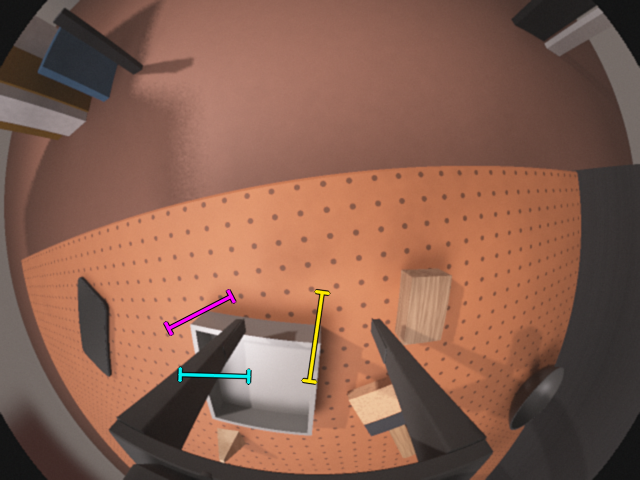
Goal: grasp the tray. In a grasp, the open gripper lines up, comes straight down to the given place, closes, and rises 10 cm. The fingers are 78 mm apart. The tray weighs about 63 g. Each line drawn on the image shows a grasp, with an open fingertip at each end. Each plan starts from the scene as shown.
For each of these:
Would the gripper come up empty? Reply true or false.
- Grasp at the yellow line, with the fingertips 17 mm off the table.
true
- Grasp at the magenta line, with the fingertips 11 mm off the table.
true
